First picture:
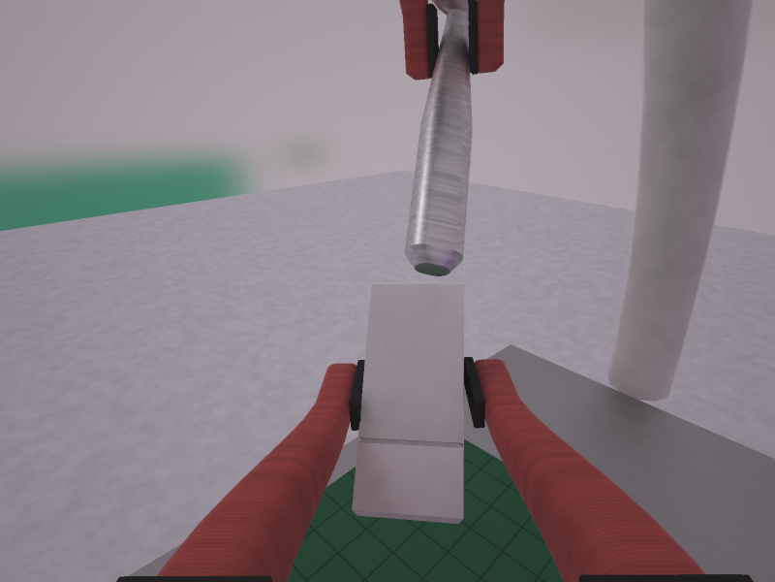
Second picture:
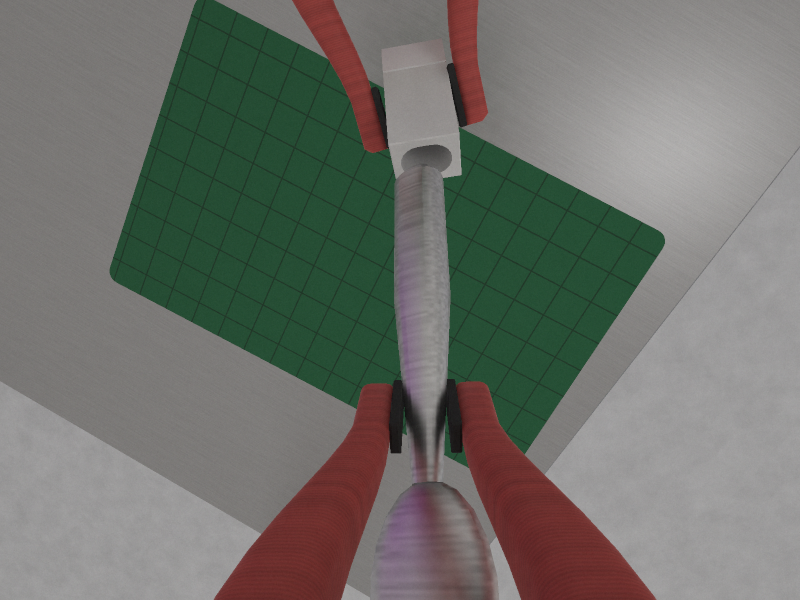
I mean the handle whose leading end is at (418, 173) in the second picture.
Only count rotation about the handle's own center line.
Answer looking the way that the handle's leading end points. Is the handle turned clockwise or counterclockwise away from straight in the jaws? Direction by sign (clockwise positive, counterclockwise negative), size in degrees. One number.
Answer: -27

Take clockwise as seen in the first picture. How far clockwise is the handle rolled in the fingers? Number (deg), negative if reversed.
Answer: 27
